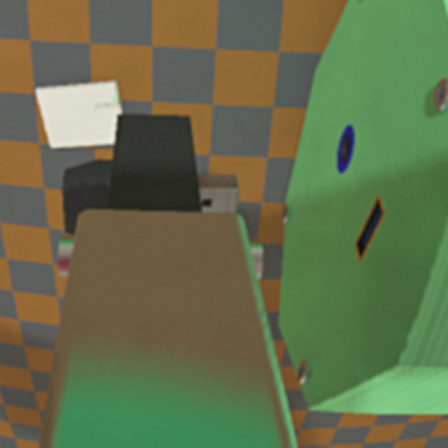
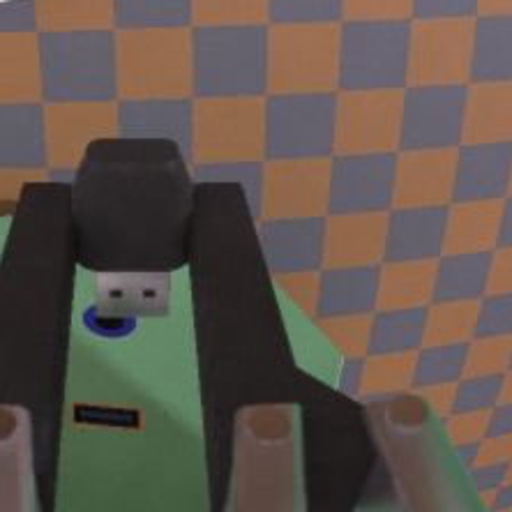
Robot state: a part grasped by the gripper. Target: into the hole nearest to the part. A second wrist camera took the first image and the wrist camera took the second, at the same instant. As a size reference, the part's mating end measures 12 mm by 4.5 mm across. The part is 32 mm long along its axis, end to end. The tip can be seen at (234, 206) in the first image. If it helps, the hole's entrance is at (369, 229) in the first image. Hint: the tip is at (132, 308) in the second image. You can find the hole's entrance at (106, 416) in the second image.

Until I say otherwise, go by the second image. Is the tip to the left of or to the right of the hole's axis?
Right

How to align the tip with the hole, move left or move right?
Left

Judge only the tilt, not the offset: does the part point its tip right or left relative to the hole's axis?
Right

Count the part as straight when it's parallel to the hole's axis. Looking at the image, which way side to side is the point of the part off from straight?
Right

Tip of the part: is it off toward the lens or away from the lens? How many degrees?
Away from the lens, 6.9°

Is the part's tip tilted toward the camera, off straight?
No.
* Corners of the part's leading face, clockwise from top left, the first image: (236, 174), (239, 188), (232, 237), (230, 222)
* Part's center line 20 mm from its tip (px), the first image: (128, 204)
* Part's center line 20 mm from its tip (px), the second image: (132, 215)
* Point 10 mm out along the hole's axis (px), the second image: (113, 380)
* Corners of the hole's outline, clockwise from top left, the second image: (74, 403), (139, 410), (140, 428), (73, 422)
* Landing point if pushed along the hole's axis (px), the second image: (111, 418)
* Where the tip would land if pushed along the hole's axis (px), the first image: (371, 227)
